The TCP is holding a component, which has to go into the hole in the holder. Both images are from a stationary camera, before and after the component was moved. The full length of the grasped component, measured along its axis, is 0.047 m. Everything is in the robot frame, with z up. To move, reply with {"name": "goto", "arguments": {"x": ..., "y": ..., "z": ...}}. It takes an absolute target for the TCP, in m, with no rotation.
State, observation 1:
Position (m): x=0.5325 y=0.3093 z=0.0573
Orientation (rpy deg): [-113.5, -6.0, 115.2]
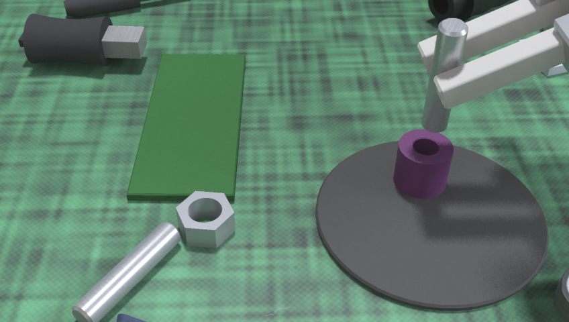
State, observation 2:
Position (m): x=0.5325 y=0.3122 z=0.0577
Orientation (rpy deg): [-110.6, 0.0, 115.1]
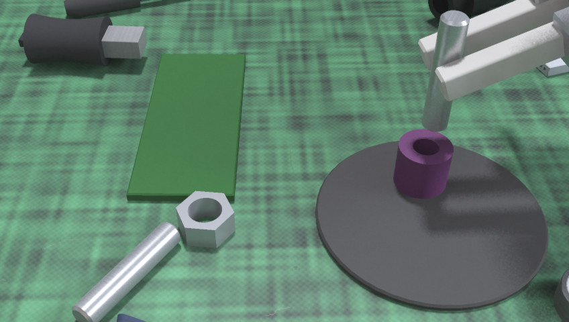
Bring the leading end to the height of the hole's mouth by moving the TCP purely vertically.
{"name": "goto", "arguments": {"x": 0.5325, "y": 0.3122, "z": 0.0467}}
